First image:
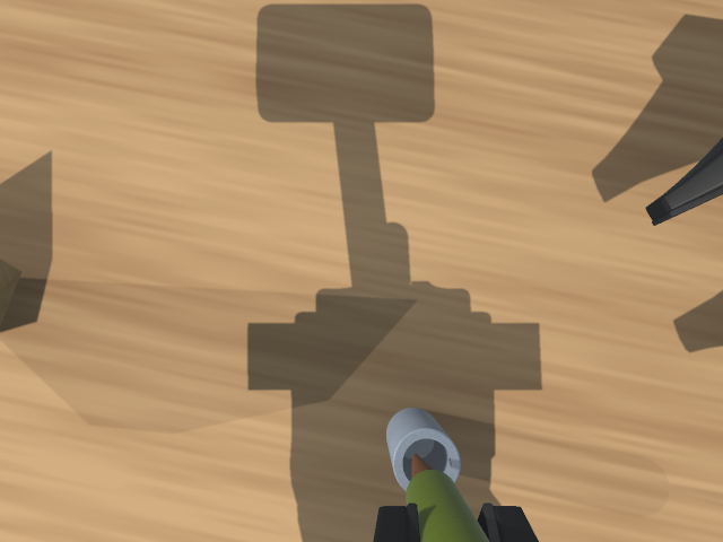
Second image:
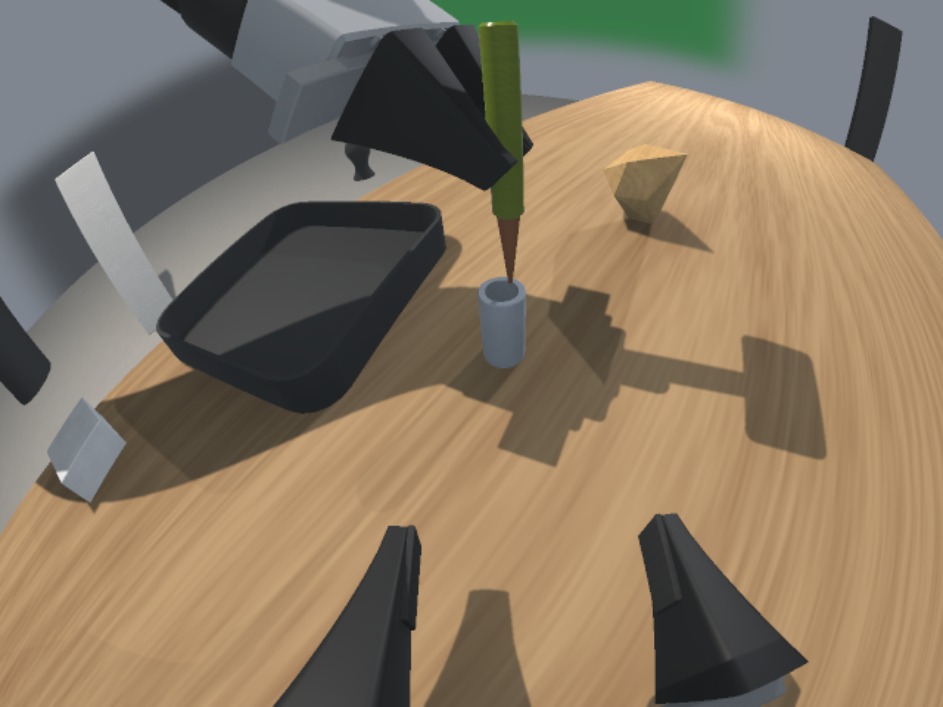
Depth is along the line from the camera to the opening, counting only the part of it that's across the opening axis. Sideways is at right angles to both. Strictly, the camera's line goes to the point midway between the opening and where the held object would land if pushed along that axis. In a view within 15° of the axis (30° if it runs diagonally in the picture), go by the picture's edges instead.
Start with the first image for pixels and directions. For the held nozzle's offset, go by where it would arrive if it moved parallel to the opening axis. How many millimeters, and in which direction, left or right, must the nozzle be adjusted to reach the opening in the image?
2 mm, right
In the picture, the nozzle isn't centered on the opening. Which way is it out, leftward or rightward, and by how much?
Leftward, 2 mm
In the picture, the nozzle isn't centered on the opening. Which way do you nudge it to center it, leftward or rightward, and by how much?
Rightward, 2 mm
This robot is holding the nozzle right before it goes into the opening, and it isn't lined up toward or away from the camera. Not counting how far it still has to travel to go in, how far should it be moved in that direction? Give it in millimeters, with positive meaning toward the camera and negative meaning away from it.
-3 mm
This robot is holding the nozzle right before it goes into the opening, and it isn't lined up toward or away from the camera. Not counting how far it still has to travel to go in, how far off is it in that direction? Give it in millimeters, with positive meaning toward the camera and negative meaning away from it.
+3 mm
